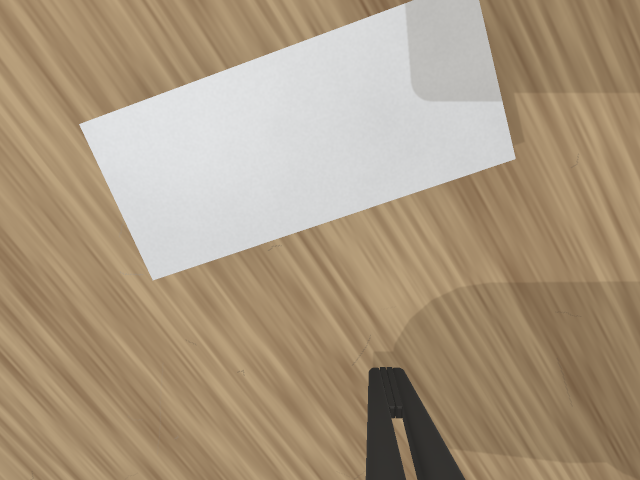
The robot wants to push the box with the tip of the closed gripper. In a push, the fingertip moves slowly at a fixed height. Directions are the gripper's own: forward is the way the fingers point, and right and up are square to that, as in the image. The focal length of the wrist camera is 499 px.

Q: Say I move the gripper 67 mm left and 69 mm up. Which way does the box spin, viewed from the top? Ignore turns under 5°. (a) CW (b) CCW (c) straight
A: a
